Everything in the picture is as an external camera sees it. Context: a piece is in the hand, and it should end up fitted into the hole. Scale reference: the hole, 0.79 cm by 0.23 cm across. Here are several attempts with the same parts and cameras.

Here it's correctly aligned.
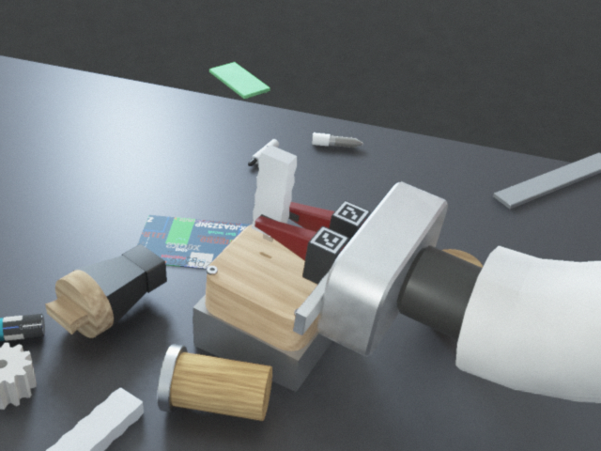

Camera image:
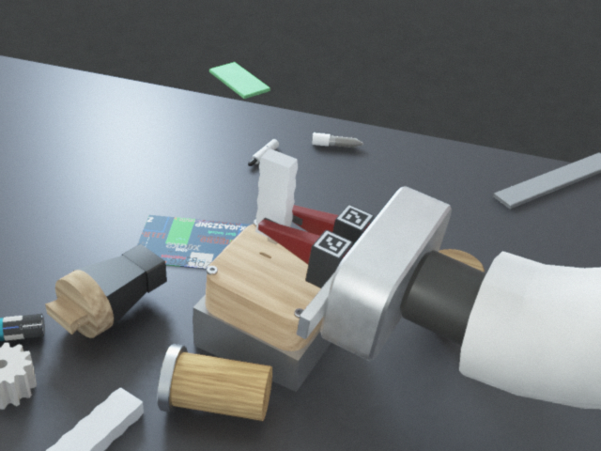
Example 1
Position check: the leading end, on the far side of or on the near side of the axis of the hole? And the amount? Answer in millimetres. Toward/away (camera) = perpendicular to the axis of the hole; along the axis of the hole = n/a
1.5 mm to the near side
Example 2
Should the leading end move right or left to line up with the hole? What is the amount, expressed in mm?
2.9 mm left
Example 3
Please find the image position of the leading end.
[272, 242]
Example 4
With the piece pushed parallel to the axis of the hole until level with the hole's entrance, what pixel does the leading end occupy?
[270, 257]
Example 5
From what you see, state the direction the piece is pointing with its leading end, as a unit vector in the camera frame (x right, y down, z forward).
[-0.08, 0.74, 0.66]

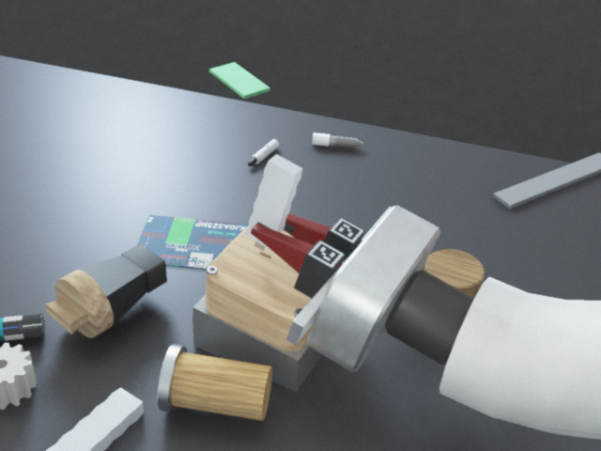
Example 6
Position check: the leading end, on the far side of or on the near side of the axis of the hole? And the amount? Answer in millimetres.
1.6 mm to the near side
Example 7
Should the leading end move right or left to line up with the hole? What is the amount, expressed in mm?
4.4 mm right
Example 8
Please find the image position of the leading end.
[259, 248]
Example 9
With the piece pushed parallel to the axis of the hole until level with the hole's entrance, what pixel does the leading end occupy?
[258, 255]
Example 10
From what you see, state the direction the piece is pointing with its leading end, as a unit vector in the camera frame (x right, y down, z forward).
[-0.27, 0.75, 0.60]

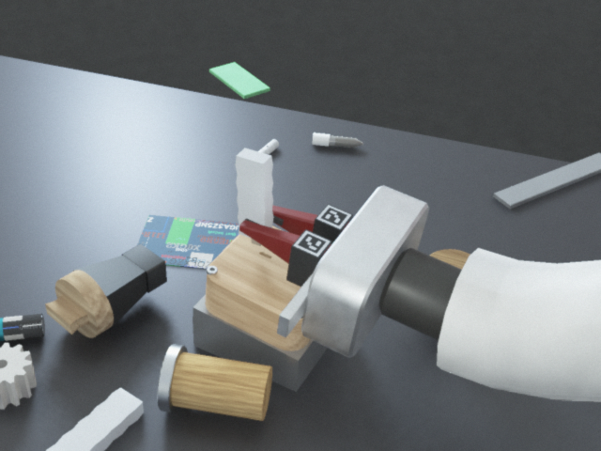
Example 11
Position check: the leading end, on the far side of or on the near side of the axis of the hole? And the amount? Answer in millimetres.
2.7 mm to the far side
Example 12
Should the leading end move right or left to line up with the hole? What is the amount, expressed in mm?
6.4 mm right
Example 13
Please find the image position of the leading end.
[256, 244]
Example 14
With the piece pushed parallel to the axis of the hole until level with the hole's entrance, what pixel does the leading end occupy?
[255, 250]
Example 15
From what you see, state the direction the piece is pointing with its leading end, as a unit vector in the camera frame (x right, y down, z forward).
[-0.01, 0.80, 0.60]

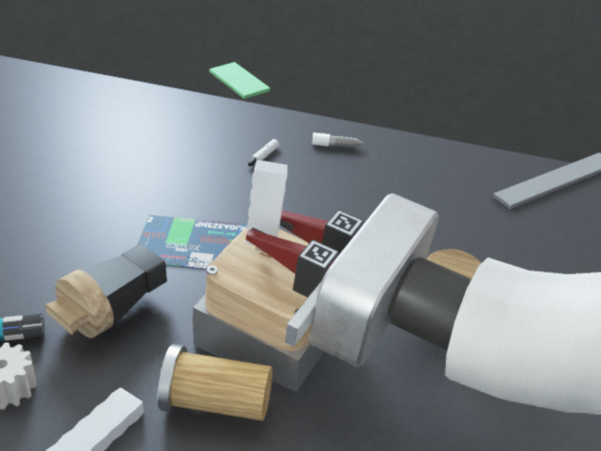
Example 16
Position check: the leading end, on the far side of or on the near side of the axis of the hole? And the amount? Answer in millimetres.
0.3 mm to the near side
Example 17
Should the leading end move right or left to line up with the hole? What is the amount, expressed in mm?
3.4 mm right
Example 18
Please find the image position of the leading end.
[260, 250]
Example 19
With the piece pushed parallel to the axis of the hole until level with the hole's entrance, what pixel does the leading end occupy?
[259, 254]
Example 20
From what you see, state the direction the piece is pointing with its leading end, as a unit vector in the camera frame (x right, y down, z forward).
[-0.12, 0.76, 0.64]

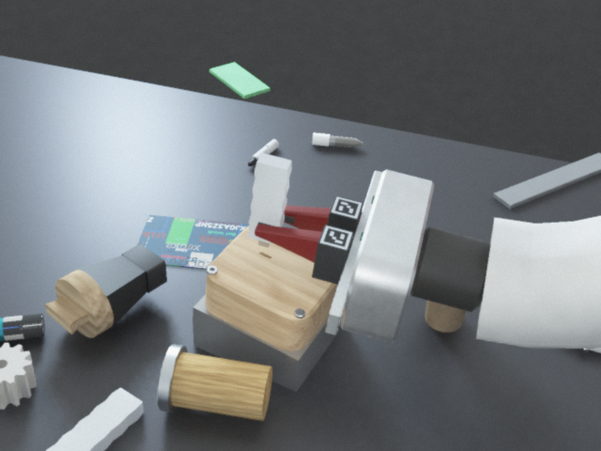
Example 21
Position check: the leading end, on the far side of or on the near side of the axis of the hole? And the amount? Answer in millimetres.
1.2 mm to the near side
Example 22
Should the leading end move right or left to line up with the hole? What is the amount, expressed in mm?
2.0 mm right
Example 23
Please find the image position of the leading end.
[263, 245]
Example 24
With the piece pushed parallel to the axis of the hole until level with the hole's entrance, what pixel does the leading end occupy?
[262, 255]
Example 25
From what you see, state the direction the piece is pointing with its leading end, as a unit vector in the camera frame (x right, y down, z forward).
[-0.12, 0.76, 0.64]

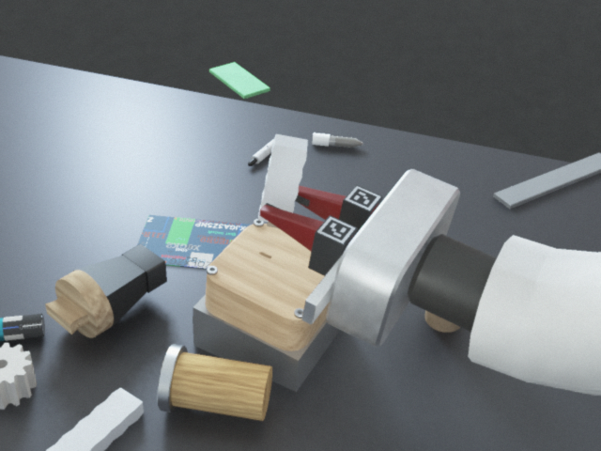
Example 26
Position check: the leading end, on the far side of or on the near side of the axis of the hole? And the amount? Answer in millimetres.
3.2 mm to the near side
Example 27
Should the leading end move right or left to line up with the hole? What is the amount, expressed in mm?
1.8 mm left
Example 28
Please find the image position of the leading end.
[272, 226]
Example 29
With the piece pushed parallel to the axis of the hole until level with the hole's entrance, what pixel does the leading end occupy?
[268, 259]
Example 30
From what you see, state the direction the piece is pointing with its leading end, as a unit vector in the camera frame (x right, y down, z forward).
[-0.18, 0.71, 0.68]

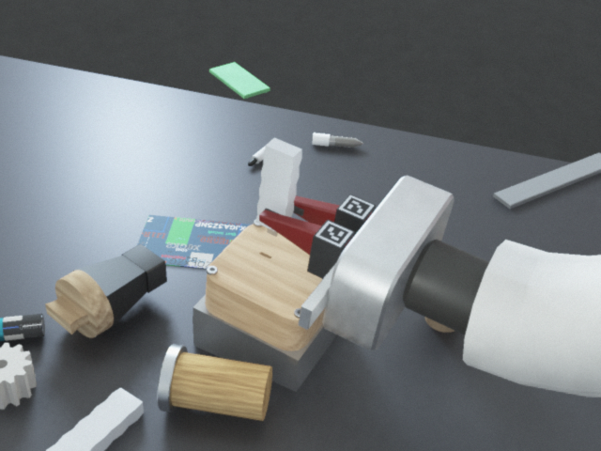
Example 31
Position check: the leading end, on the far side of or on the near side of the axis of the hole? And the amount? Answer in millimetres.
1.0 mm to the near side
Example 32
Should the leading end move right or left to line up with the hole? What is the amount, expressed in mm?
2.1 mm left
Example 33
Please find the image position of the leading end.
[271, 234]
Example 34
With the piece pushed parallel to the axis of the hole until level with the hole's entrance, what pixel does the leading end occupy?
[268, 256]
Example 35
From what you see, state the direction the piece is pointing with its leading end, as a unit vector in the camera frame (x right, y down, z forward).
[-0.12, 0.76, 0.64]
